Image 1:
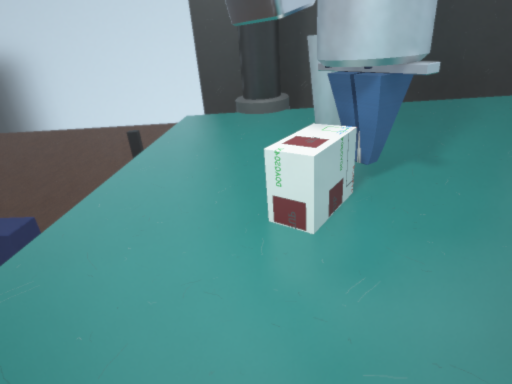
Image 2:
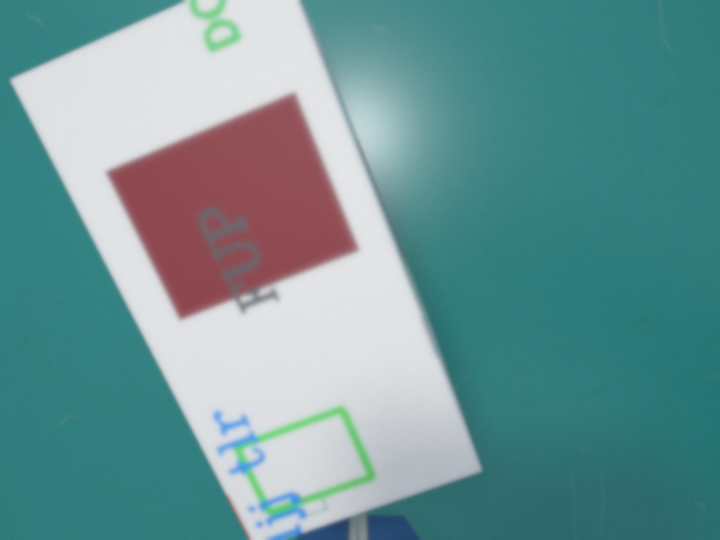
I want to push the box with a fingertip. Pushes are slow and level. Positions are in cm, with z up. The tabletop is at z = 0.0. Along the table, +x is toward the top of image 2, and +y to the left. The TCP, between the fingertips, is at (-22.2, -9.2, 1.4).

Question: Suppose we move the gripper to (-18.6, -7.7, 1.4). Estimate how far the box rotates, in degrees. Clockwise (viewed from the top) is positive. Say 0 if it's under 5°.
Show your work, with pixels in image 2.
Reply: The push goes from (358, 533) to (278, 362).
In image 2, it goes mostly up.
The center of mass is at (290, 248). Projected to the push's height, it's at (297, 235).
The push's line passes left of the center of mass.
Pushing up, left of the center of mass, turns it clockwise.
Answer: 17

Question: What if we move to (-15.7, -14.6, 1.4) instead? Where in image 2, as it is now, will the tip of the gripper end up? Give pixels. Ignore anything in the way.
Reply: (671, 208)
